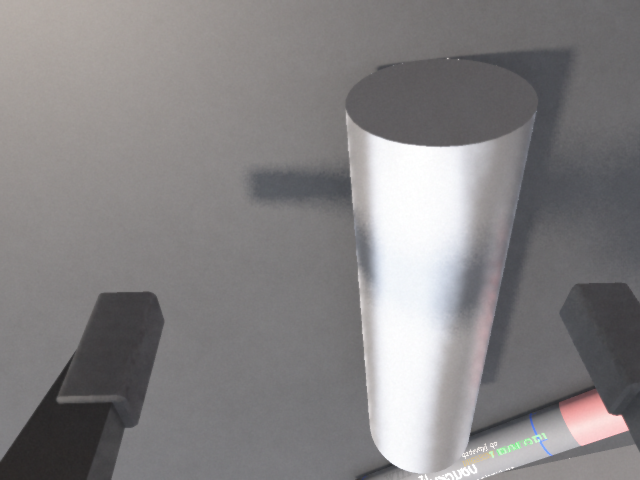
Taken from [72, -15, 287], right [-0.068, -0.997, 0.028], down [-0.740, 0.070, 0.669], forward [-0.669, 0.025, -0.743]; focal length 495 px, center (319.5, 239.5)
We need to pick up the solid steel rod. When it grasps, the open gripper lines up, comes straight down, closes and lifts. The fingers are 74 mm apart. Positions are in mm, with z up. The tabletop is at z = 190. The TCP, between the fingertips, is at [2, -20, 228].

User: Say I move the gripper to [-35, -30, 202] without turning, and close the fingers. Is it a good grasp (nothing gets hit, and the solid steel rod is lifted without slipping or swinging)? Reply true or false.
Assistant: true

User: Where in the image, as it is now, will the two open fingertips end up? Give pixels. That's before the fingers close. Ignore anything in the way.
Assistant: [255, 319] and [526, 314]

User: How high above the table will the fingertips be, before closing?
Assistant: 12 mm
